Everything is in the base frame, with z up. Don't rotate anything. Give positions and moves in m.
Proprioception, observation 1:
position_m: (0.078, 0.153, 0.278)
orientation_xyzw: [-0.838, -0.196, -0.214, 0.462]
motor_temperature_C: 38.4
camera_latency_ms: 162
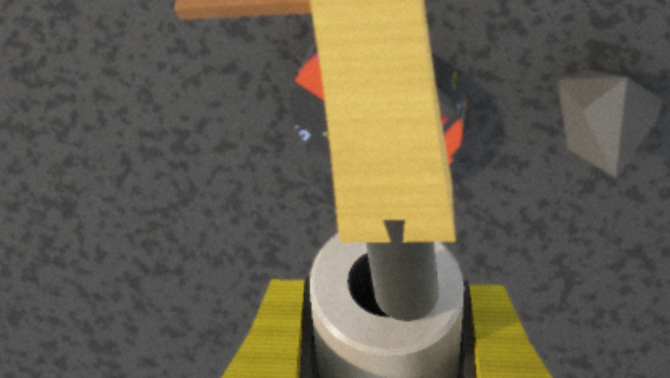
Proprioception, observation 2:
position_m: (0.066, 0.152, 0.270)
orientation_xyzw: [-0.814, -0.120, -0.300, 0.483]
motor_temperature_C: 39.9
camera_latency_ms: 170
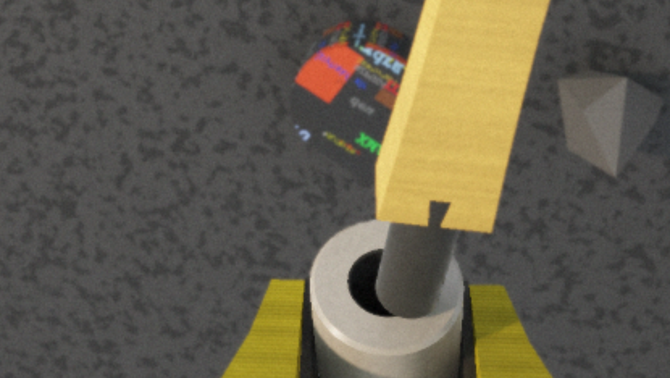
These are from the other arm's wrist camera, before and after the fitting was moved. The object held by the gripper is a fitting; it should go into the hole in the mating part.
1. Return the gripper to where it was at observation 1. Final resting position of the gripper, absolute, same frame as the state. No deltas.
(0.078, 0.153, 0.278)
